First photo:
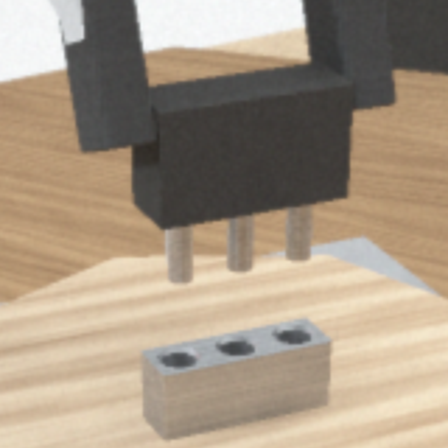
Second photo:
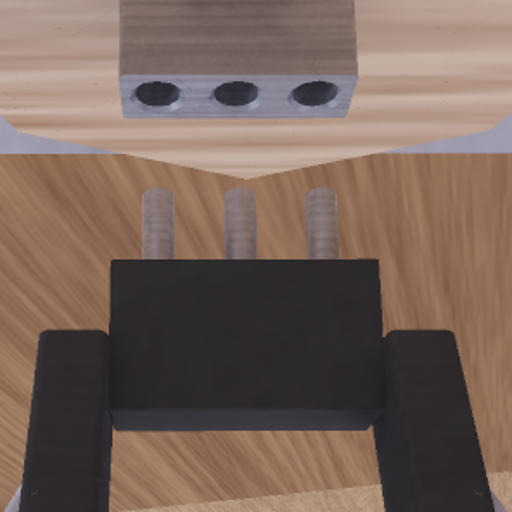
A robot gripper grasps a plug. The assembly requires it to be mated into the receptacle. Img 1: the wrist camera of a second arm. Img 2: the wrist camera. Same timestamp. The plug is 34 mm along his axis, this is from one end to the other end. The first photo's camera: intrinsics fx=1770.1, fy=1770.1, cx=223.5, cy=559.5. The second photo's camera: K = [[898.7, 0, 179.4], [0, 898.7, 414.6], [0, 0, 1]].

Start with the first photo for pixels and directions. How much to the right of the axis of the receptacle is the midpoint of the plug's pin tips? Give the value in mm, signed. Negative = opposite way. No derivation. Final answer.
0

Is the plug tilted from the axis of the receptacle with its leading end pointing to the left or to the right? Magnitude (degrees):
0°
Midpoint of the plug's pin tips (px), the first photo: (239, 267)
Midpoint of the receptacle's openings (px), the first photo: (237, 345)
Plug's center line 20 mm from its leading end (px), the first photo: (241, 164)
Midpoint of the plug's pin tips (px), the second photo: (239, 195)
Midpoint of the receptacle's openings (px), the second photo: (236, 97)
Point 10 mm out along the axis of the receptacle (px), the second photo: (237, 156)
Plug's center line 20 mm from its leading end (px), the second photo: (242, 323)
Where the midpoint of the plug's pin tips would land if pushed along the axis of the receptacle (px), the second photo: (237, 98)
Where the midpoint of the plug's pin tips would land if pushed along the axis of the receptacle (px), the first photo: (238, 346)
